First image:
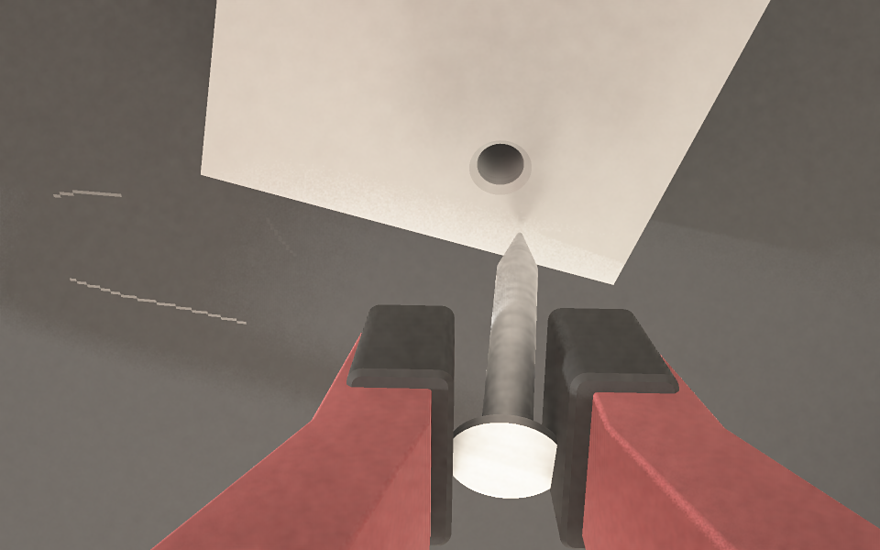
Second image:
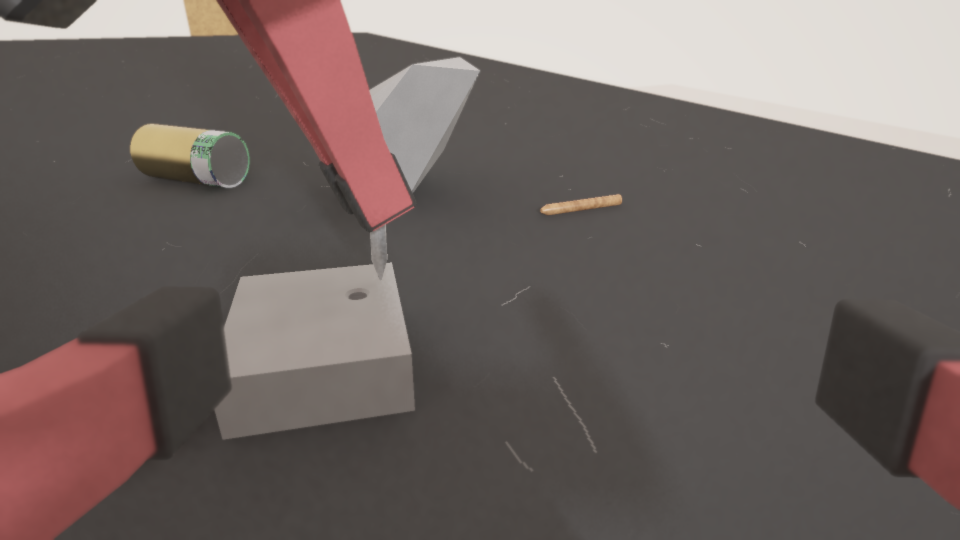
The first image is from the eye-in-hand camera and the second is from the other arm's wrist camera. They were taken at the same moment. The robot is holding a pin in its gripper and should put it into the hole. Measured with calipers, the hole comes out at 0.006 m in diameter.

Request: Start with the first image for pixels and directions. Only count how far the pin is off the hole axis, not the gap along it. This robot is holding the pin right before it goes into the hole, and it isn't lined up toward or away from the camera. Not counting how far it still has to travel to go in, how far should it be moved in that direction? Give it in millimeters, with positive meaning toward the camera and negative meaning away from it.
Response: +9.3 mm
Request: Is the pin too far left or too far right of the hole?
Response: right
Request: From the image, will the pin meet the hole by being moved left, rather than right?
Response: Yes
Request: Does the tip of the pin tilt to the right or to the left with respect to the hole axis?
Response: right
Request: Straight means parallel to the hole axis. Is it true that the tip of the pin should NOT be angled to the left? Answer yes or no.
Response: no
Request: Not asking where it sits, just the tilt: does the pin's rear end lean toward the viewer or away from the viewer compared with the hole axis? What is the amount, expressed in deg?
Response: 0°
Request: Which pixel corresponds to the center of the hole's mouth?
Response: [500, 168]
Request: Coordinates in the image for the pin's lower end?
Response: [519, 234]
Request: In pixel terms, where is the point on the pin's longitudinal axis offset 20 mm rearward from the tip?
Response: [512, 337]
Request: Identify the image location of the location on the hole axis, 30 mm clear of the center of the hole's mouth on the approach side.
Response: [499, 325]
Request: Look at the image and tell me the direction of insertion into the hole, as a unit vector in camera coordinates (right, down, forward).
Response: [0.07, -0.62, 0.79]
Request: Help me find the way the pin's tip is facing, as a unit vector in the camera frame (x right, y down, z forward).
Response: [0.12, -0.62, 0.77]
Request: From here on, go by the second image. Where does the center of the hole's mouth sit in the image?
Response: [357, 293]
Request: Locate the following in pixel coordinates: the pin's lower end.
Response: [380, 279]
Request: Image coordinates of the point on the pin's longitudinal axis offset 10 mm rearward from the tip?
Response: [379, 253]
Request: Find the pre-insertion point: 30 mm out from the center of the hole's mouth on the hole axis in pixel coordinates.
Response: [348, 206]
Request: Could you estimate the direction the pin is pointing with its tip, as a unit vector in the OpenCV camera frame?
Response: [-0.04, 0.87, 0.48]
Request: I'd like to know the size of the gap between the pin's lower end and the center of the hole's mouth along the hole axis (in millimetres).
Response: 1.6
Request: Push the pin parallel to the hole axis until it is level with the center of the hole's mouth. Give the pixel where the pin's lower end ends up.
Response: [380, 283]
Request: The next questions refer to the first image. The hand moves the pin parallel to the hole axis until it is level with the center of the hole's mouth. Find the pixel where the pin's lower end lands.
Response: [519, 228]
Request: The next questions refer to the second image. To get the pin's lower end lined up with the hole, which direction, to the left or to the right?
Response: left
